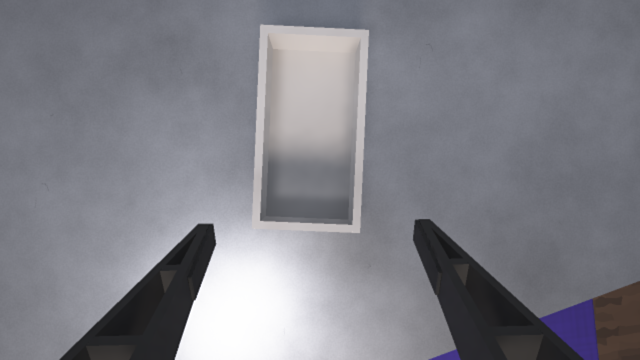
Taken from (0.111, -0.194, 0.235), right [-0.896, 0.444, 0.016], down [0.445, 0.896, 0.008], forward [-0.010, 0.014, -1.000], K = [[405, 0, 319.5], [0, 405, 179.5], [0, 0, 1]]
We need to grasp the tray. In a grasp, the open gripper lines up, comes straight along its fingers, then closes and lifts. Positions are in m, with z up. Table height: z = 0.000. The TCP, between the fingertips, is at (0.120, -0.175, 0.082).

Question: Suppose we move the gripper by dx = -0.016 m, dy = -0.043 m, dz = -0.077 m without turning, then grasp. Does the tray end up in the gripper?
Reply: Yes

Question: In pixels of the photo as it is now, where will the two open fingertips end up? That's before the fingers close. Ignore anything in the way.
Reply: (239, 134) and (371, 132)

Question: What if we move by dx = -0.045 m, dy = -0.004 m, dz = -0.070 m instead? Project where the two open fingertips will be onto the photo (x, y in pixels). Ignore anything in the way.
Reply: (315, 172) and (451, 170)

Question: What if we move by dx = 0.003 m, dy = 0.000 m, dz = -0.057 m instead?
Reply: (236, 221) and (381, 218)
